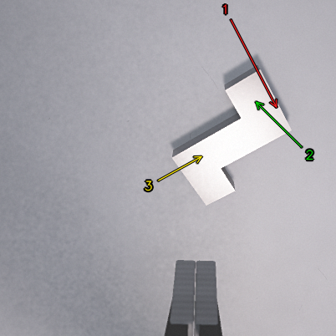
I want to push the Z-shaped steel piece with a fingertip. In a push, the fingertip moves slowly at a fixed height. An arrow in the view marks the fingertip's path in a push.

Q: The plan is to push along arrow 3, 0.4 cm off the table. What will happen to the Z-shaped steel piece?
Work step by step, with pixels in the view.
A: The push goes from [158, 180] to [201, 156].
In the view, it goes mostly right.
The center of mass is at [229, 140].
The push's line passes through the center of mass.
Pushing right, through the center of mass, slides it with almost no turn.
Answer: It slides along with almost no turn.
